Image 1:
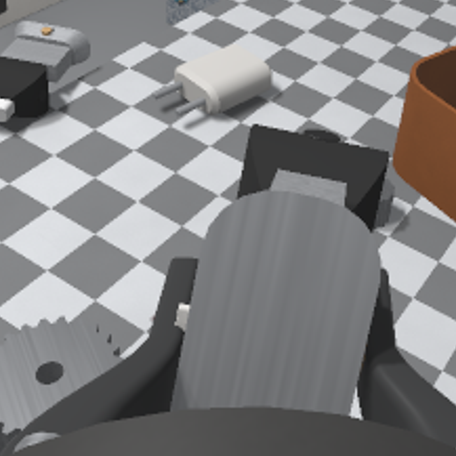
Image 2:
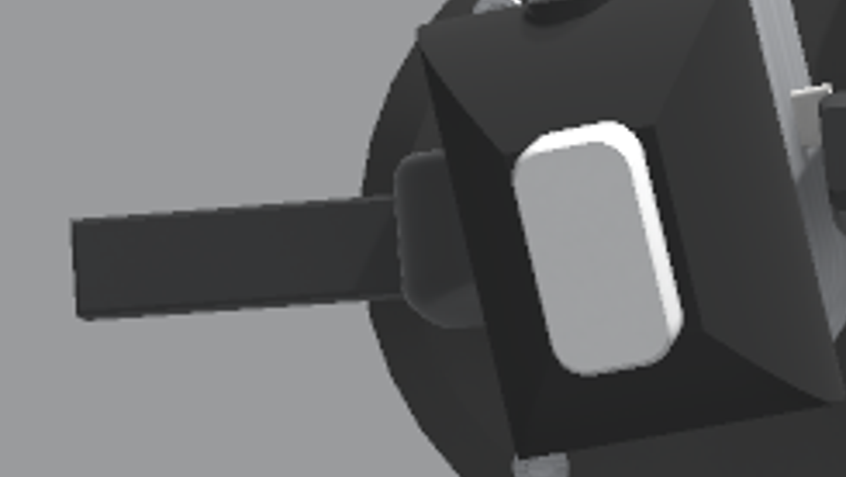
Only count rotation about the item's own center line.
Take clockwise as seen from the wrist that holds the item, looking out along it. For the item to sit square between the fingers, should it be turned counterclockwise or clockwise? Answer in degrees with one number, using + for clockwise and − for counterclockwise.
-7
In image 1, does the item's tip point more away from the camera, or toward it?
away
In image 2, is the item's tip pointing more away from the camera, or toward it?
toward
